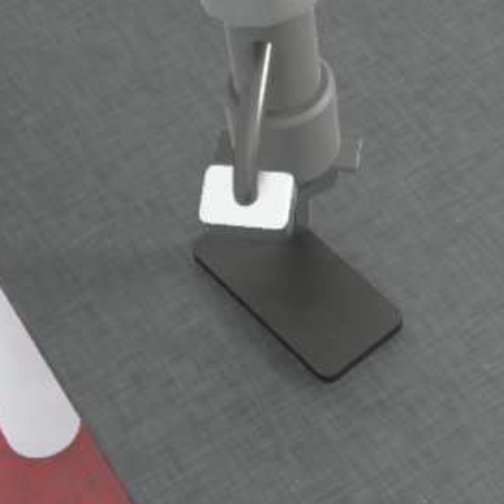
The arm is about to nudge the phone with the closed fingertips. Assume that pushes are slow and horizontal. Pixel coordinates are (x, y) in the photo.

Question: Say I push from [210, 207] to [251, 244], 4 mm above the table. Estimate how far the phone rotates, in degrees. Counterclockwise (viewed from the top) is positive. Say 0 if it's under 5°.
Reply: 0
